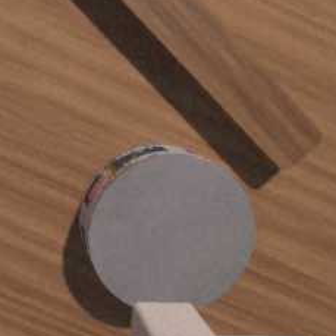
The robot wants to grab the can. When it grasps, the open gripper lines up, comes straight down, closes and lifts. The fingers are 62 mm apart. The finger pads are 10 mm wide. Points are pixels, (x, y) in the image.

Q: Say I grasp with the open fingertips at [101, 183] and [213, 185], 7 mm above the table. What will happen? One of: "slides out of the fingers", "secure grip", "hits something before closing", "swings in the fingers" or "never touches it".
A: hits something before closing
